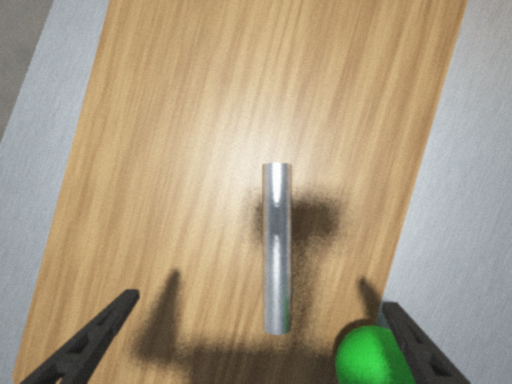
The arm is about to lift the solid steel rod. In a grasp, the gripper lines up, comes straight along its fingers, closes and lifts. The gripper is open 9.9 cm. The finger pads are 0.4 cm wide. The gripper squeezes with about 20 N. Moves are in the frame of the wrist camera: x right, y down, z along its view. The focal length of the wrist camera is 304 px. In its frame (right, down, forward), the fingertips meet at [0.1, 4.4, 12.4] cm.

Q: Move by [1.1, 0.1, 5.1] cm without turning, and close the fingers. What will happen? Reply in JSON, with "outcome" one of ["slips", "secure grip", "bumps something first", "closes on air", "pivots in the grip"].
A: {"outcome": "secure grip"}
